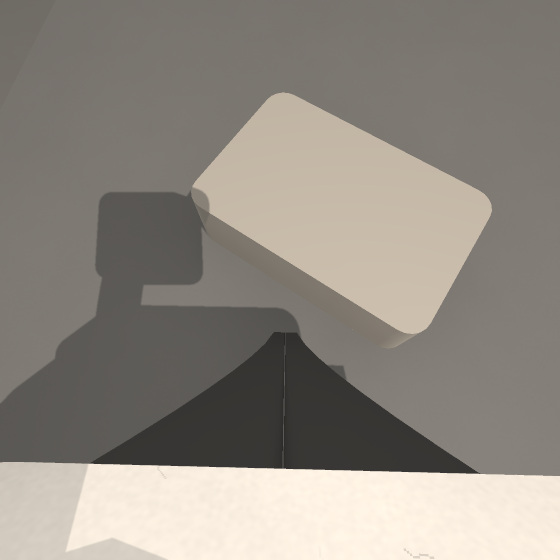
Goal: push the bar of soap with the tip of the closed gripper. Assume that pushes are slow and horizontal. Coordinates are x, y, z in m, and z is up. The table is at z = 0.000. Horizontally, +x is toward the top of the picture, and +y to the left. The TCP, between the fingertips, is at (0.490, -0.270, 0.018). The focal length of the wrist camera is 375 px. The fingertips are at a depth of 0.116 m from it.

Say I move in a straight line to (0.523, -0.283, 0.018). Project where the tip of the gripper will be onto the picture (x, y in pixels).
(324, 240)

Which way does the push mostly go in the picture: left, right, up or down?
up

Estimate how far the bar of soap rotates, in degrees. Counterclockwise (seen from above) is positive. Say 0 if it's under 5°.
0
